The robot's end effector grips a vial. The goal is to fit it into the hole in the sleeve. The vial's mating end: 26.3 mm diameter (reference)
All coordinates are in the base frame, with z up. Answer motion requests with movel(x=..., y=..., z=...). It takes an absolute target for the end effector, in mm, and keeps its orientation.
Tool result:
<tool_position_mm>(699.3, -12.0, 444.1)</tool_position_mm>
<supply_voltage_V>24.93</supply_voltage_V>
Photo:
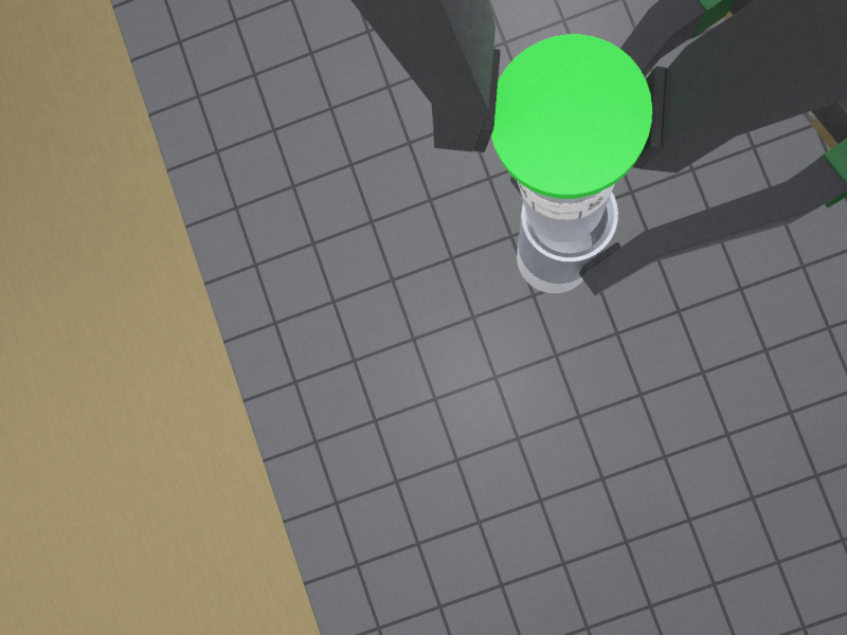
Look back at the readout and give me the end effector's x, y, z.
(699.3, -12.0, 444.1)
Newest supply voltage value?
24.93 V
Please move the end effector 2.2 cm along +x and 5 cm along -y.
movel(x=721.3, y=-62.0, z=444.1)
